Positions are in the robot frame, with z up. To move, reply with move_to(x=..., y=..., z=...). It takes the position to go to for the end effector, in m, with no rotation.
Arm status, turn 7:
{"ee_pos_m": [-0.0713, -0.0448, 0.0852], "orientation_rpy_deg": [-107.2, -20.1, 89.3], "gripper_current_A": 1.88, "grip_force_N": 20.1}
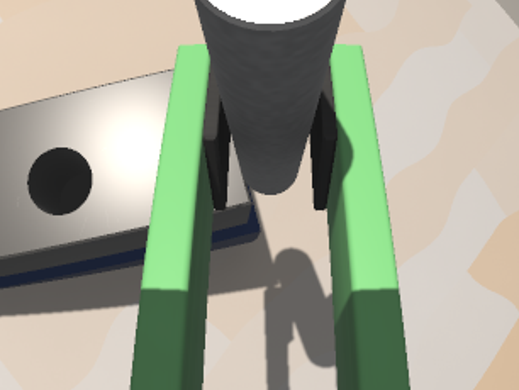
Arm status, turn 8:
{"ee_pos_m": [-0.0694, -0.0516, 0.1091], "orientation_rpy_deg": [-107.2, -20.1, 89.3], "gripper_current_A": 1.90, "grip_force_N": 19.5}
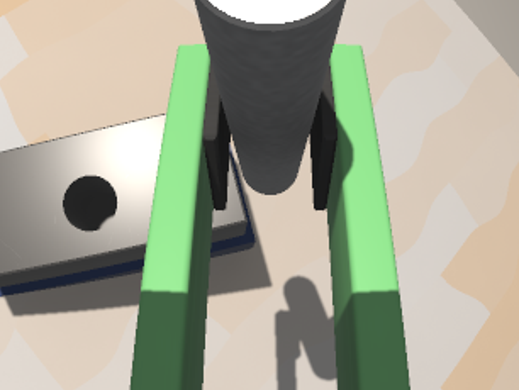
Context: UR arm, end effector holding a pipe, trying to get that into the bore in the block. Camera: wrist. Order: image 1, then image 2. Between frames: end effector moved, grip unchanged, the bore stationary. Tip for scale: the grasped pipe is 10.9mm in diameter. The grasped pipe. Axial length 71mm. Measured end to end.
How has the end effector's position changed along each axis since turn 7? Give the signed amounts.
[0.0019, -0.0068, 0.0239]

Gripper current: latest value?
1.90 A
